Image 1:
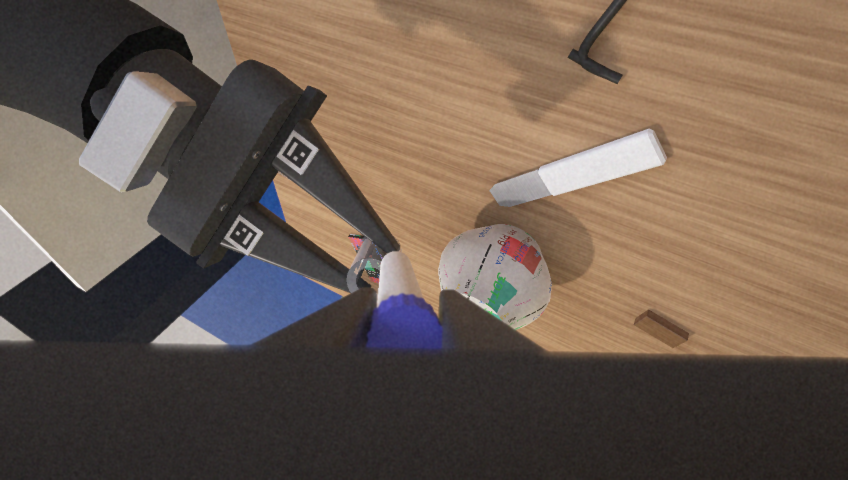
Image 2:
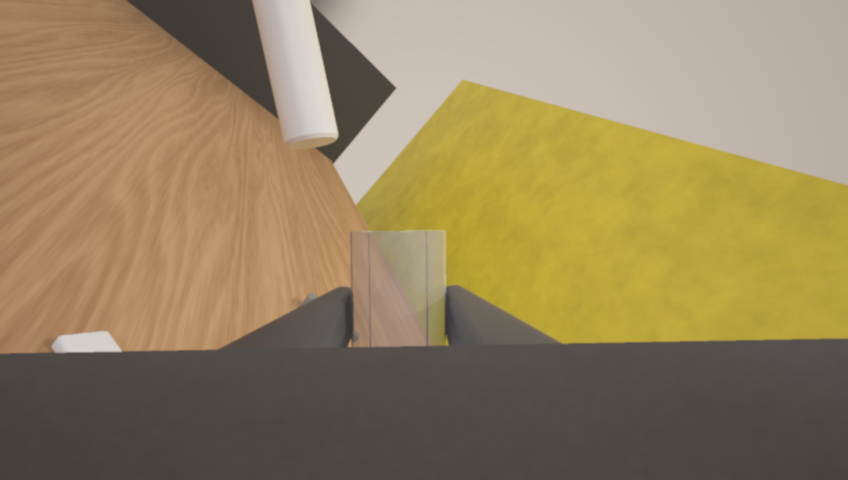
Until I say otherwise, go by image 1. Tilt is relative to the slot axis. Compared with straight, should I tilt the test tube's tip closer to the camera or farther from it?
Closer to the camera.
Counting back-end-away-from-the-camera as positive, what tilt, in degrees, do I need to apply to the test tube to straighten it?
11 degrees
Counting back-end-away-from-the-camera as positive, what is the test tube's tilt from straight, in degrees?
-11 degrees
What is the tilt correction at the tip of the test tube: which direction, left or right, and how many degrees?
Right, 2°
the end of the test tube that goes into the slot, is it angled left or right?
left
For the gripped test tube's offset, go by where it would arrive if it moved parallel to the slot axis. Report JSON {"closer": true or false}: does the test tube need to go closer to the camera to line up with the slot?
{"closer": false}
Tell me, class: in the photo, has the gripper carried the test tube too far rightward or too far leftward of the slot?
It has carried it too far rightward.
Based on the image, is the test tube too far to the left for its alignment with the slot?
No
